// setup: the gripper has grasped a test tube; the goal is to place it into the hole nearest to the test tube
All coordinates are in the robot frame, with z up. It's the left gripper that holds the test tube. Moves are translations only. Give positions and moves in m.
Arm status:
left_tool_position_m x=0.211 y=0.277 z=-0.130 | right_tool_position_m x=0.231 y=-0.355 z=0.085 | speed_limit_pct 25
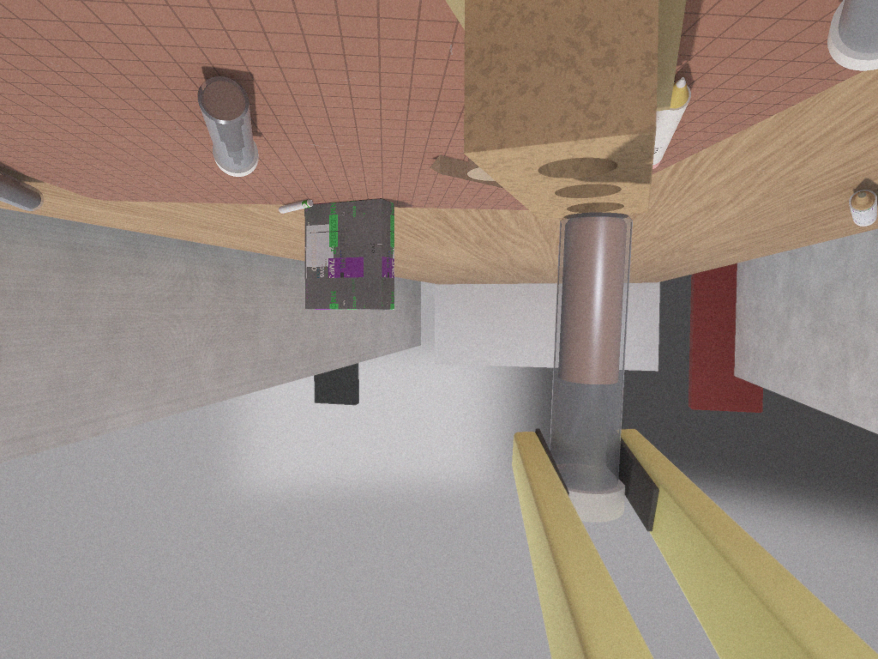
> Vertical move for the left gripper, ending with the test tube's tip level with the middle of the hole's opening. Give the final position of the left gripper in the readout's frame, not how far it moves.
x=0.211 y=0.277 z=-0.139
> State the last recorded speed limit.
25%
